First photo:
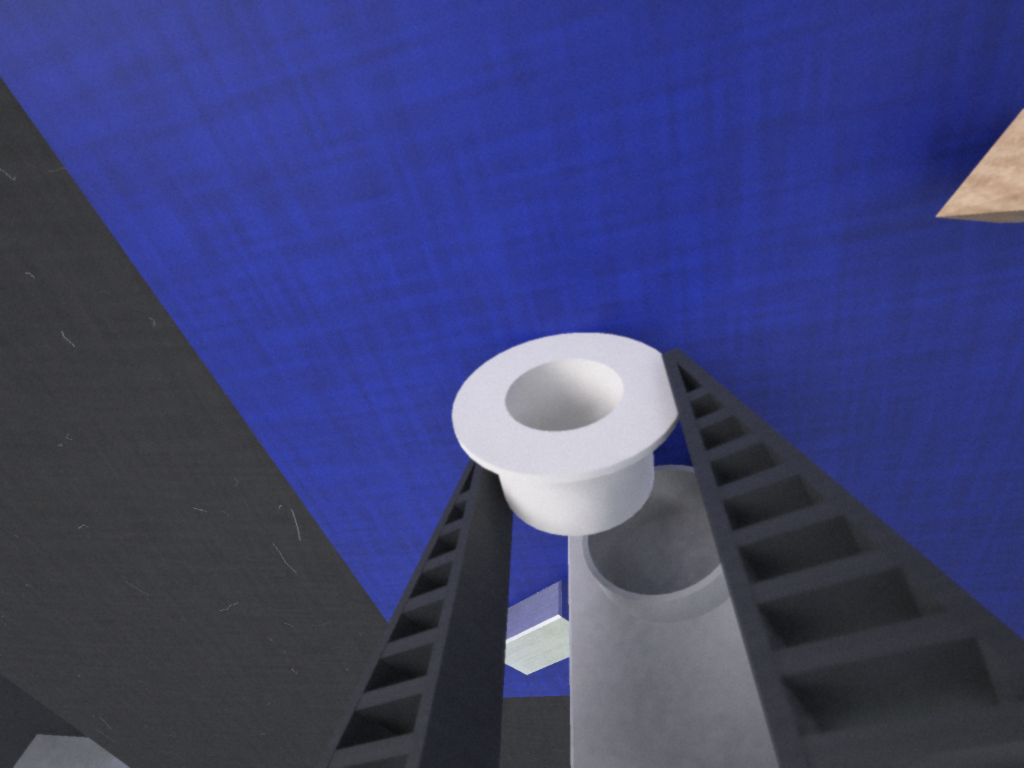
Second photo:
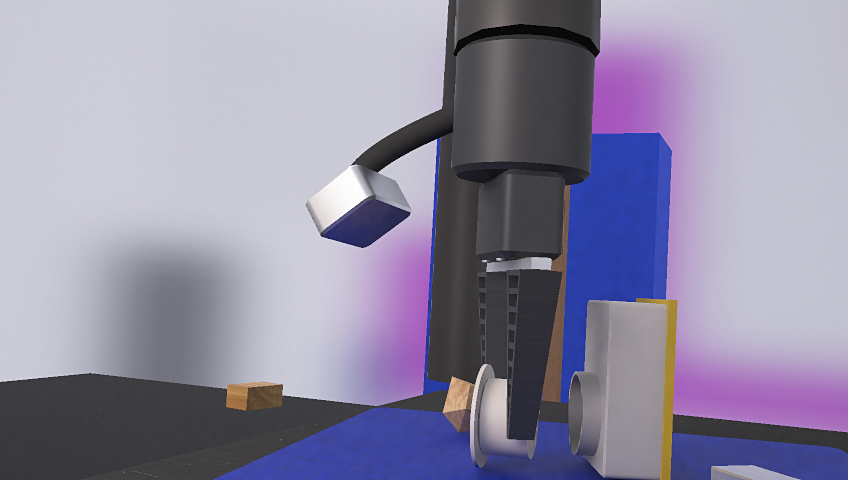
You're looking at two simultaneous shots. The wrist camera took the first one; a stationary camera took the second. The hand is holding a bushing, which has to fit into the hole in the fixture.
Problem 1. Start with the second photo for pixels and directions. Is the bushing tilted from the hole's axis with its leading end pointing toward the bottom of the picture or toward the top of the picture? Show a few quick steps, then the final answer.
Leading end at [533, 420]
20 mm back along its center line: [494, 416]
If it were straight, that would be at [493, 418]
The difference has a component of 1.7 px toward the top of the picture
At about 2.02 px/mm, that's 1.7 / 2.02 = 0.8 mm
Its back end leans asin(0.8 / 20) = 2° that way, so its leading end points toward the bottom of the picture
So: down

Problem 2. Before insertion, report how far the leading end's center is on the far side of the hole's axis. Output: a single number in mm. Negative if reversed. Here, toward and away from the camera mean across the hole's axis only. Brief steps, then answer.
The second photo: leading end at [533, 420], hole at [574, 412]
The first photo: leading end at [576, 474], hole at [656, 526]
Let g be the gap along the axis, d the offset away from the second photo's camera, and s the offset downward in the second photo
s ≈ 5.0 mm
In the second photo it looks 20.5 mm out along the axis: 0.98 g + 0.18 d = 20.5
In the first photo it looks -12.0 mm across the axis (right is positive): 0.99 d + 0.1 s = -12.0
Solving: g = 23.2 mm, d = -12.6 mm
So: -12.6

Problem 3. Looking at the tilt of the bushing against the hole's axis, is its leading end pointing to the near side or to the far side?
near side

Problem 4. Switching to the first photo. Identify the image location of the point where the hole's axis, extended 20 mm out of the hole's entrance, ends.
[631, 476]

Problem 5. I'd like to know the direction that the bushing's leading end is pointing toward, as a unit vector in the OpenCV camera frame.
[0.19, 0.80, 0.57]

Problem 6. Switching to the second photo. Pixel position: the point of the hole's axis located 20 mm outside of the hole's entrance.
[536, 410]

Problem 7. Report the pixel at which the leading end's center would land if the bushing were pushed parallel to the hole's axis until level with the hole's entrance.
[579, 422]

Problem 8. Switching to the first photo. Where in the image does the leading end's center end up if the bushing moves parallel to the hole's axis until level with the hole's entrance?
[608, 528]
